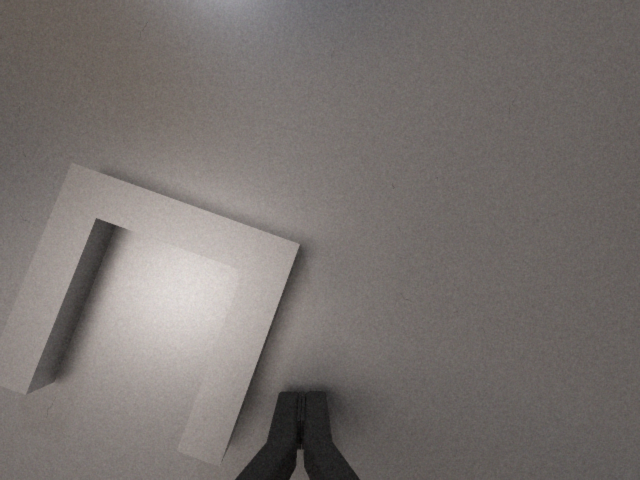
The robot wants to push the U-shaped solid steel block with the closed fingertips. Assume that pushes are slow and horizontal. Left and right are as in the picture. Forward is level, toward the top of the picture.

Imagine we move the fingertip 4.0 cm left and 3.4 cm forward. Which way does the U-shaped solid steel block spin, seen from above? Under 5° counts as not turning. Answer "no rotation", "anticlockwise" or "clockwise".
no rotation

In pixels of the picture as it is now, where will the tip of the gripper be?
(217, 330)
